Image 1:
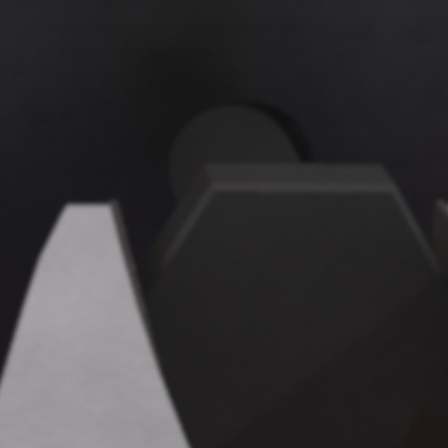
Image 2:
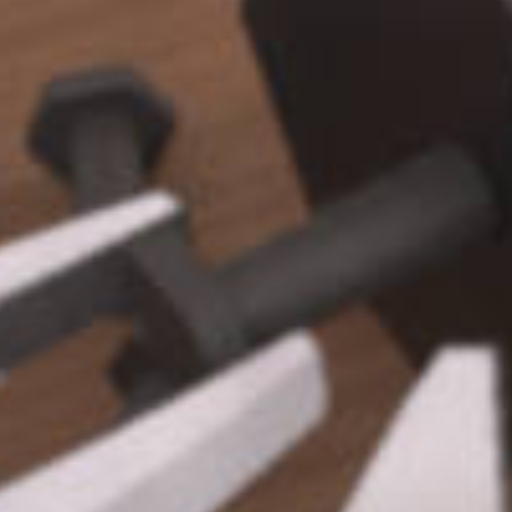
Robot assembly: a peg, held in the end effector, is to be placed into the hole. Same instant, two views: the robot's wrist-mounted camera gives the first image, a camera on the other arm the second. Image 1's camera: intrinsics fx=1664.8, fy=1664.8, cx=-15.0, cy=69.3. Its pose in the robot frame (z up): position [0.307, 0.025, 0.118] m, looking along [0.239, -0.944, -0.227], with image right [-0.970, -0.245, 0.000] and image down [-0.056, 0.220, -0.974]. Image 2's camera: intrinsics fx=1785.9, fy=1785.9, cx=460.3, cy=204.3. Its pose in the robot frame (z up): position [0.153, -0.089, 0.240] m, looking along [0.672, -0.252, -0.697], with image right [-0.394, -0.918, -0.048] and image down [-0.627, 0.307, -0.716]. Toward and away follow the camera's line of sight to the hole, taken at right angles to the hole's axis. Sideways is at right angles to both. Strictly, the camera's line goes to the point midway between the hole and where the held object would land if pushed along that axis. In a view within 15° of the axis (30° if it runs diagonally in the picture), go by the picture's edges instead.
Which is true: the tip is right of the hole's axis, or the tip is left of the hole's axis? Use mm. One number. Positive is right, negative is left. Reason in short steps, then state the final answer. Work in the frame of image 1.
Tip at (231, 165), hole at (245, 165)
Gap along the axis ≈ 0.3 mm
Pushed straight in, it lands at (230, 165)
Its miss has a component of 13.0 px left
Scale that way ≈ 9.03 px/mm
Offset = 13.0 / 9.03 = 1.4 mm
So: -1.4
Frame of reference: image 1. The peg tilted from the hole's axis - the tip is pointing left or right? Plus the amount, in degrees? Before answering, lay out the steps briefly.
Tip at (231, 165)
30 mm back along its center line: (267, 259)
If it were straight, that would be at (273, 256)
The difference has a component of 6.4 px left
At about 10.73 px/mm, that's 6.4 / 10.73 = 0.6 mm
Its back end leans asin(0.6 / 30) = 1° that way, so its tip points right
So: Right, 1 degree
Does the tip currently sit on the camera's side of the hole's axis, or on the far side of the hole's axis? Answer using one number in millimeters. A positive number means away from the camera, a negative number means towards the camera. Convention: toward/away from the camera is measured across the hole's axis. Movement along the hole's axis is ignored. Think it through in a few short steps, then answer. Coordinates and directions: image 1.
Image 1: tip at (231, 165), hole at (245, 165)
Image 2: tip at (469, 187), hole at (477, 192)
Let g be the gap along the axis, d the offset away from image 1's camera, and s the offset to the right in image 1
s ≈ -1.4 mm
In image 1 it looks -0.6 mm out along the axis: 0.31 g + 0.95 d + 0.01 s = -0.6
In image 2 it looks 0.7 mm out along the axis: 0.91 g + 0.16 d - 0.38 s = 0.7
Solving: g = 0.3 mm, d = -0.7 mm
So: -0.7
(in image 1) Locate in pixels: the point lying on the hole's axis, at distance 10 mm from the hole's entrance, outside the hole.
(258, 192)
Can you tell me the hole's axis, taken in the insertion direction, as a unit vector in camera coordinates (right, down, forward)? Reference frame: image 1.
[0.01, -0.23, 0.97]
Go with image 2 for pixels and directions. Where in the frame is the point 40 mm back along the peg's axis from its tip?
(225, 318)
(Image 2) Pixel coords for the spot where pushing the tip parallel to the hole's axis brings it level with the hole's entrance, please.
(470, 186)
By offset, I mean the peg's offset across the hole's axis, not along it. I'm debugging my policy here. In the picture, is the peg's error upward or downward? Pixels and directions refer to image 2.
Upward
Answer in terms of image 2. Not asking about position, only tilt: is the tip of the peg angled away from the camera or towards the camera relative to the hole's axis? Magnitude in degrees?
Towards, 1 degree
